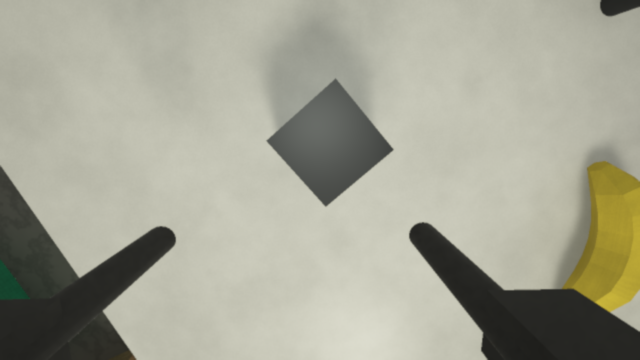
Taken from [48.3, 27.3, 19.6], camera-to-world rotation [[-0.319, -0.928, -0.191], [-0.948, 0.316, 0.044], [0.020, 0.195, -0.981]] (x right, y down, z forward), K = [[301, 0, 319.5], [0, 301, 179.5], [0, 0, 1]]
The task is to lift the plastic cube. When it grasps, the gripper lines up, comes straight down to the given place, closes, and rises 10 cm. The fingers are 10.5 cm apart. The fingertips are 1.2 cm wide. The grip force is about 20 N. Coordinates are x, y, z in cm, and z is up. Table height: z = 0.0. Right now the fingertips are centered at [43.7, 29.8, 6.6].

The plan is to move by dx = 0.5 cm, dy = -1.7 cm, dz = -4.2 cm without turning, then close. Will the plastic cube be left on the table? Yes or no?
Yes

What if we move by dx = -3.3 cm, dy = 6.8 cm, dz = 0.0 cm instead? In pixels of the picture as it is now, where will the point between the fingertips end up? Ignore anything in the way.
[184, 340]

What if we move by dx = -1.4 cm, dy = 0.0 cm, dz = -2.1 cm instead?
[304, 243]

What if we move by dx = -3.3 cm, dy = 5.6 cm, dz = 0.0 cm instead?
[206, 333]
